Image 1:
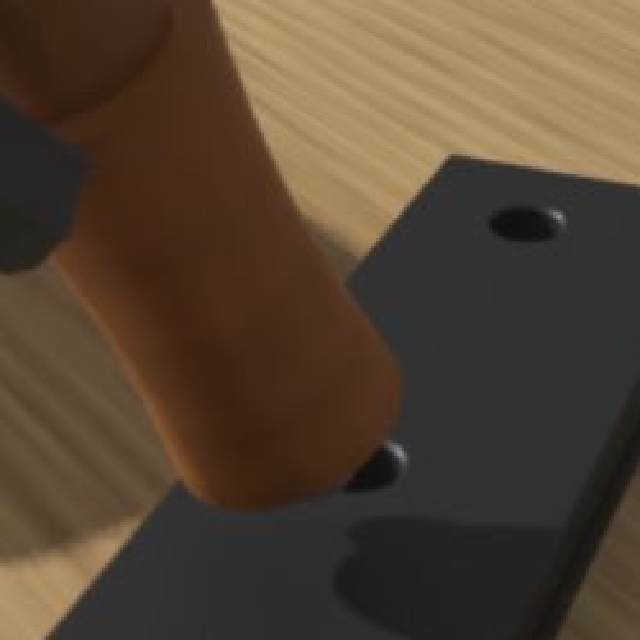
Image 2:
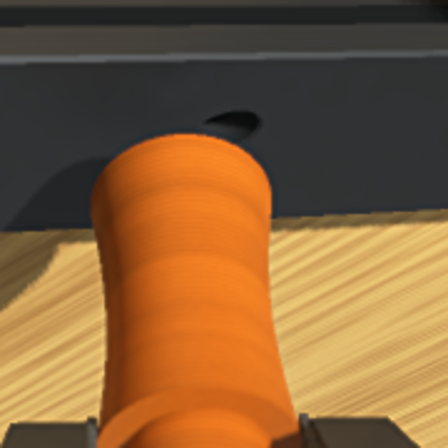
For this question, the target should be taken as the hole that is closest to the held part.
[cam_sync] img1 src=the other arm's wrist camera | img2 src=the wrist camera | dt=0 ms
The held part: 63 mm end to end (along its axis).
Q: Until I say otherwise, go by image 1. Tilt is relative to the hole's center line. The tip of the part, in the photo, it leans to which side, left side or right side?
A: right
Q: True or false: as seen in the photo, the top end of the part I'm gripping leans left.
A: True
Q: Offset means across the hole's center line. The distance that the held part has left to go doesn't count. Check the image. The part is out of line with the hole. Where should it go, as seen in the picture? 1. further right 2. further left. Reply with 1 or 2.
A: 1
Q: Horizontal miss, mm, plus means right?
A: -3 mm
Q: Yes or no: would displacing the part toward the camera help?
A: No
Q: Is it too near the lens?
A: Yes
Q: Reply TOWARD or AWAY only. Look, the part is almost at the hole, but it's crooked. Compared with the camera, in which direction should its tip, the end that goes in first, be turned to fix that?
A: TOWARD
